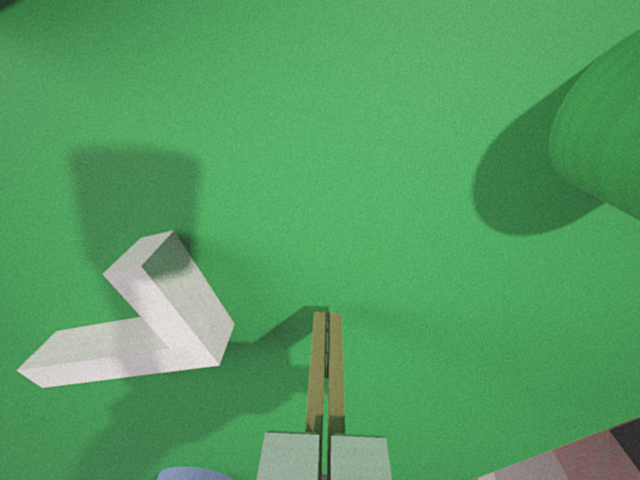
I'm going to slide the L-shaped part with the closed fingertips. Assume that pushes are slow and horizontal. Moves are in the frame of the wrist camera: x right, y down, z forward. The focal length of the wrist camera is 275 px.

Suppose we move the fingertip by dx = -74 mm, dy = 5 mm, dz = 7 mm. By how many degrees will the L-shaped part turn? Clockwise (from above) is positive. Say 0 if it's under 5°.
0

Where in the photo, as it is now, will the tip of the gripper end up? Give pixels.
(174, 325)

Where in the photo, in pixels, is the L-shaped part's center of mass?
(140, 332)
